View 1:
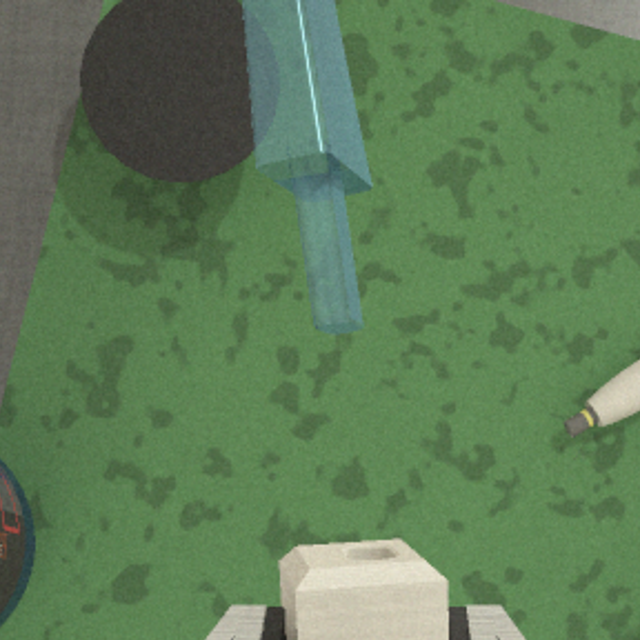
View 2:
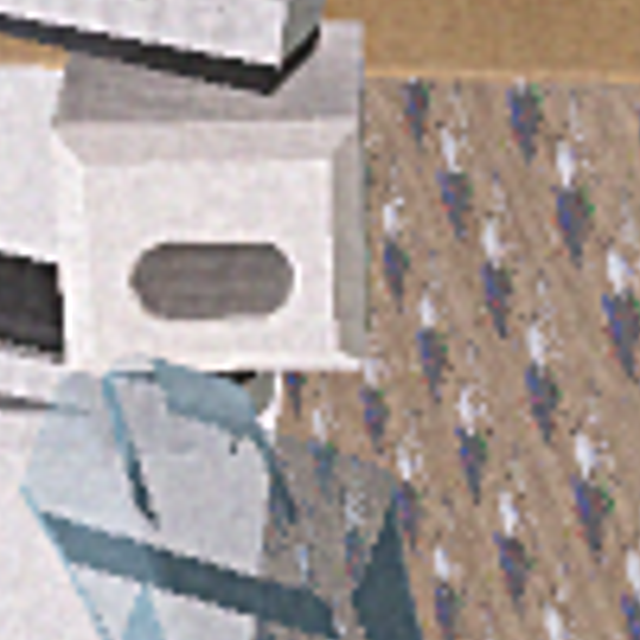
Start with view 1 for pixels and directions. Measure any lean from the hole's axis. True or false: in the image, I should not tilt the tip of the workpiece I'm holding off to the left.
False
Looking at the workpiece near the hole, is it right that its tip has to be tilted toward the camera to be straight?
No
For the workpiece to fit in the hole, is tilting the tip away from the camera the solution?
Yes
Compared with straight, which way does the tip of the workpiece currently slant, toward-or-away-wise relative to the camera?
Toward the camera
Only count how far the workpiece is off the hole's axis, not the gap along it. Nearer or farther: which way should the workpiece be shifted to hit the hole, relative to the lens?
Farther
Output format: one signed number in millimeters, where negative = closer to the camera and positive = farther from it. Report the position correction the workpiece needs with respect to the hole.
1
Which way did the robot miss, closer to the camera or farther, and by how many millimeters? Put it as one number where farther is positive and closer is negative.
-1 mm
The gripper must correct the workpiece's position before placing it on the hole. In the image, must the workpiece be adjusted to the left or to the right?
To the right
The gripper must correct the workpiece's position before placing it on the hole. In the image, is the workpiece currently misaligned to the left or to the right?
To the left
